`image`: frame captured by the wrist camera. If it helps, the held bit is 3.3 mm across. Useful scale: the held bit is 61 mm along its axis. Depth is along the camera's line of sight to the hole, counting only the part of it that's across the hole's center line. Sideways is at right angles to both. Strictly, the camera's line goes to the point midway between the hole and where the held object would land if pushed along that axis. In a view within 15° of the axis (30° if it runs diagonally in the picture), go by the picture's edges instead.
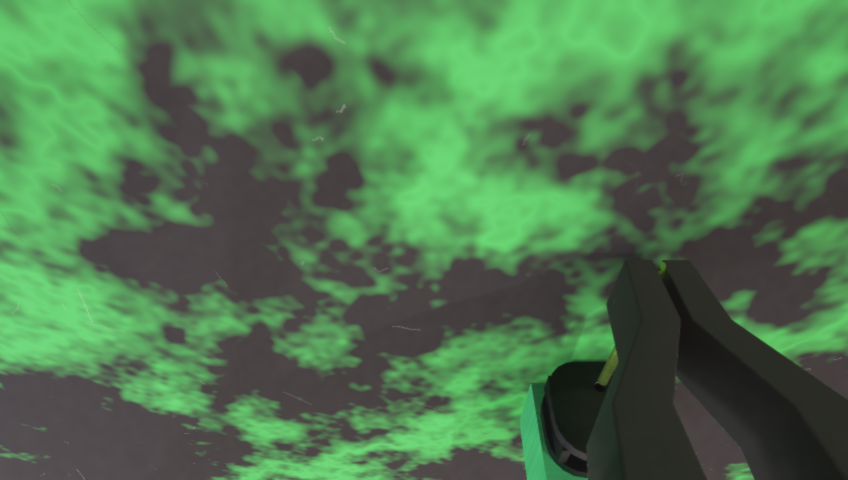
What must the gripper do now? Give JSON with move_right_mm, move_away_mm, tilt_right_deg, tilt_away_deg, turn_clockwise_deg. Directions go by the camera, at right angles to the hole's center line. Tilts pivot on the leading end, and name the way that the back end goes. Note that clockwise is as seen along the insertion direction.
{"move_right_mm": 0.0, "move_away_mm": 0.0, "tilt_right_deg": 0, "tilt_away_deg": 0, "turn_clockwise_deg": 0}

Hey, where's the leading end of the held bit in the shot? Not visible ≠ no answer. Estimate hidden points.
x=602, y=381

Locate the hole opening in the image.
x=599, y=387

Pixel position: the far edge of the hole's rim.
x=601, y=383

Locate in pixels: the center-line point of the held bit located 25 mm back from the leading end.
x=622, y=343

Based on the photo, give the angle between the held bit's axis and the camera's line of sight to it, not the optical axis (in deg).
34

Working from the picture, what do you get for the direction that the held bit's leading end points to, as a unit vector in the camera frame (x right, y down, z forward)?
[0.02, 0.72, 0.70]

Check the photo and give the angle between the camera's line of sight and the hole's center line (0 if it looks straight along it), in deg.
33

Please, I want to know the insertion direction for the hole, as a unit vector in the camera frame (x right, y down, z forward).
[0.02, 0.72, 0.70]

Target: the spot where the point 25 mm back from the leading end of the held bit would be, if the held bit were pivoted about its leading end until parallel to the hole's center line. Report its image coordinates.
x=622, y=342

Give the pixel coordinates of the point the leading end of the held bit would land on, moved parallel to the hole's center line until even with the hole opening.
x=599, y=387
